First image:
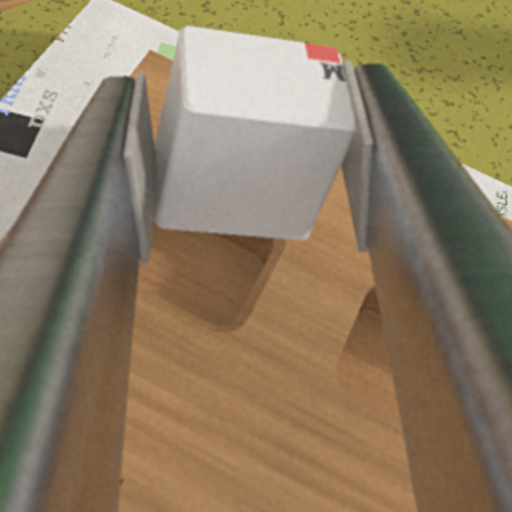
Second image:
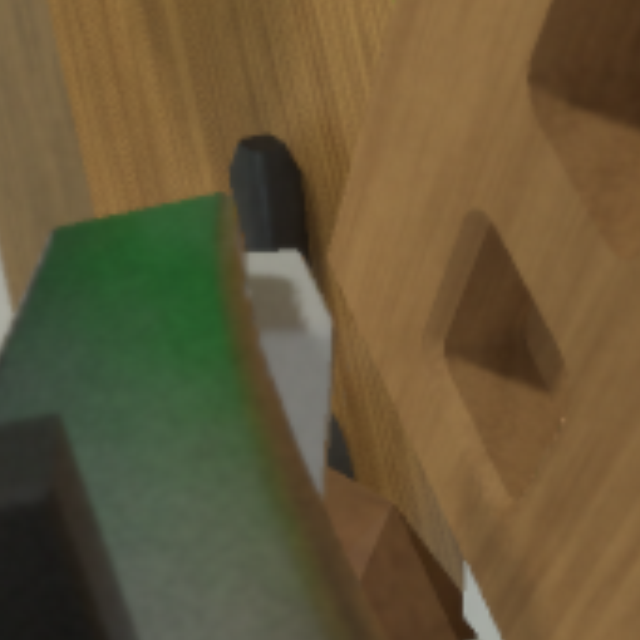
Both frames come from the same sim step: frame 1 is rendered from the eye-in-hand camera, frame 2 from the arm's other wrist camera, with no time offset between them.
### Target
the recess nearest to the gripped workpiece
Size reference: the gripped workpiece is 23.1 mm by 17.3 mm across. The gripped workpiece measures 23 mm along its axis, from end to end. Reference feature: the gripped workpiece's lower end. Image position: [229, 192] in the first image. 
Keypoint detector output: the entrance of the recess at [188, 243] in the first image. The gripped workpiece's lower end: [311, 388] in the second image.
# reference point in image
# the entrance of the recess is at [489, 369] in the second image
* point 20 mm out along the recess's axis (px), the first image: [200, 181]
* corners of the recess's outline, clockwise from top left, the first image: [150, 166], [281, 231], [230, 328], [88, 255]
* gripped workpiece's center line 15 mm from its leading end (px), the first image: [252, 120]
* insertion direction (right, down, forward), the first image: [-0.16, 0.57, 0.81]
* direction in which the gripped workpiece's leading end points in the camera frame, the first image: [-0.24, 0.70, 0.67]
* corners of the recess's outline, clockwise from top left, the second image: [478, 213], [566, 383], [500, 515], [424, 357]
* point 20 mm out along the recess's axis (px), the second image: [310, 413]
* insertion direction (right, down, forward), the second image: [0.94, -0.22, 0.25]
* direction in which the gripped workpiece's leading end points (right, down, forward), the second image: [0.99, -0.05, 0.14]
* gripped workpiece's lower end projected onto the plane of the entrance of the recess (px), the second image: [499, 342]
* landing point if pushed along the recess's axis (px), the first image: [213, 255]
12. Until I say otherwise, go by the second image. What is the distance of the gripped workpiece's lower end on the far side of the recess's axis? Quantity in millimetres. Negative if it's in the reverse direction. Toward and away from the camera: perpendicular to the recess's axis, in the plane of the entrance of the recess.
-4.2
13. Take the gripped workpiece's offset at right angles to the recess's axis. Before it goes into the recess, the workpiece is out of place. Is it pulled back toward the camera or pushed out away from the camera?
Pulled back
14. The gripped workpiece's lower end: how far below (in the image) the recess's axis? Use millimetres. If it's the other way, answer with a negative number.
-2.4
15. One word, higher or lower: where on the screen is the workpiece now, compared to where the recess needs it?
higher
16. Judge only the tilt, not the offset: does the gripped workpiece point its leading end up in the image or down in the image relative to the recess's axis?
down
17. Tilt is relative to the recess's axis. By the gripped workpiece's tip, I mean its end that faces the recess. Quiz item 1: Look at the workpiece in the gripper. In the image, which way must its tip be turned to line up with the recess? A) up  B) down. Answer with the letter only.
A
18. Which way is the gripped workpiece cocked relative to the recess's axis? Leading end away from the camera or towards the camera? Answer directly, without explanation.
towards
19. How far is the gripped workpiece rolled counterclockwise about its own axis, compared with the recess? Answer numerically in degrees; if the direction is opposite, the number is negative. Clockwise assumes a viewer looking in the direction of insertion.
+29
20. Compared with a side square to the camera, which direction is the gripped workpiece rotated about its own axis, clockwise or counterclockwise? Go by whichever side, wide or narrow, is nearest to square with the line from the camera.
clockwise
